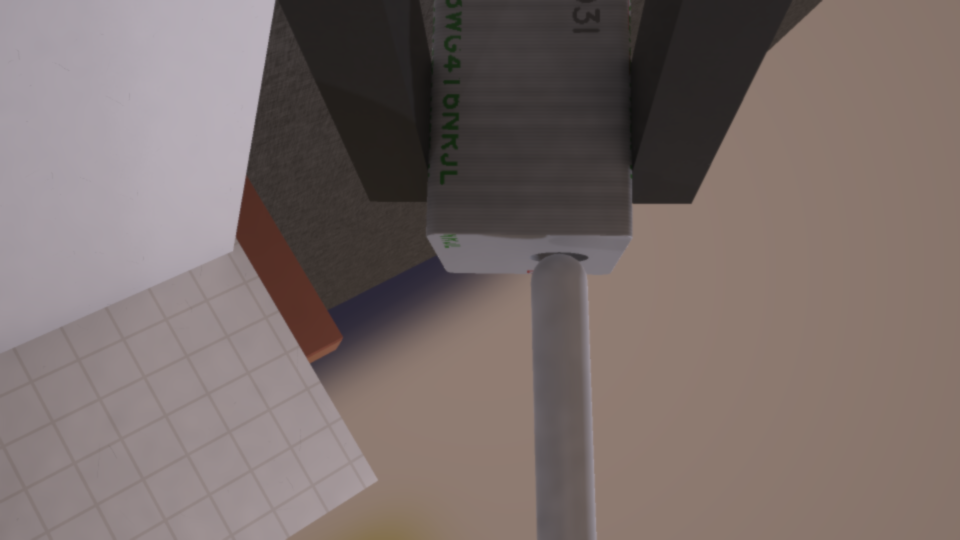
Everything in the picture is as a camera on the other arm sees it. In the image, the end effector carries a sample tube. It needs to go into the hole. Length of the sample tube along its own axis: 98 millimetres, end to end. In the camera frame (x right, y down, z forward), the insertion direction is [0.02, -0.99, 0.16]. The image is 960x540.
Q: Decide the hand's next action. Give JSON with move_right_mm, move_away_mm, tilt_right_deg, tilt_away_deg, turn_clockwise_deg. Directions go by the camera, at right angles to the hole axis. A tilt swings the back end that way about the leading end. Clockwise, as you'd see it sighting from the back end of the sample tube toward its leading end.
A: {"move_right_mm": 0.1, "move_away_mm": 16.8, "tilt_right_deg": -2, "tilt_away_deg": -1, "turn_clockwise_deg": 0}
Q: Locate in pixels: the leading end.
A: (558, 254)
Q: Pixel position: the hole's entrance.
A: (558, 257)
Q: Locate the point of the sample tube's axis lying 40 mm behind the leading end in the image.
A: (565, 497)
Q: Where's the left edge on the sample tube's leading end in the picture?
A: (552, 254)
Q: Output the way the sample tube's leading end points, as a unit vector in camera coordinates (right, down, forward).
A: [-0.01, -0.99, 0.16]
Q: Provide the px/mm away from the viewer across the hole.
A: 0.9
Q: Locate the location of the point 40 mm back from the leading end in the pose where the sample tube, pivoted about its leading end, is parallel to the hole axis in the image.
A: (556, 497)
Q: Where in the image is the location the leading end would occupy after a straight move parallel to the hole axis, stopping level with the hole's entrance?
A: (558, 239)
